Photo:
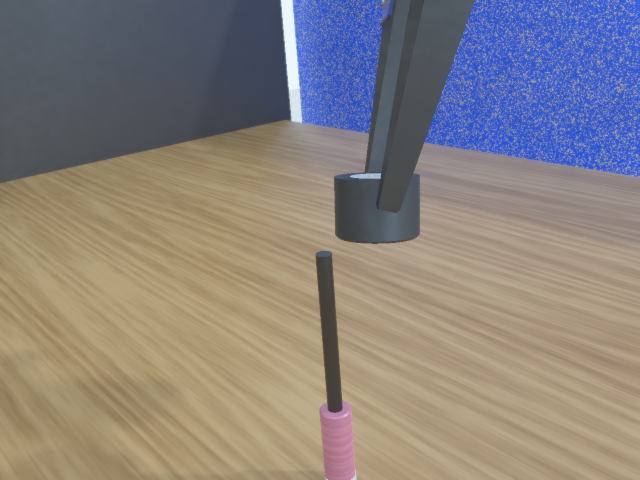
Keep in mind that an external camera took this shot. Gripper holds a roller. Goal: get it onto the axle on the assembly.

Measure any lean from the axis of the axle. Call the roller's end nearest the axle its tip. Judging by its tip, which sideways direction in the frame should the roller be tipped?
Right
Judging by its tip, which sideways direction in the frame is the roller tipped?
Left
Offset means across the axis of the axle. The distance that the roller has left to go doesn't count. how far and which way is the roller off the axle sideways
18.9 mm right
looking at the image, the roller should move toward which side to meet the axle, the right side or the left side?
the left side
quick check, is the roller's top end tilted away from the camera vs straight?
yes
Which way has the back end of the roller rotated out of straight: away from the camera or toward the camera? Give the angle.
Away from the camera, 10°
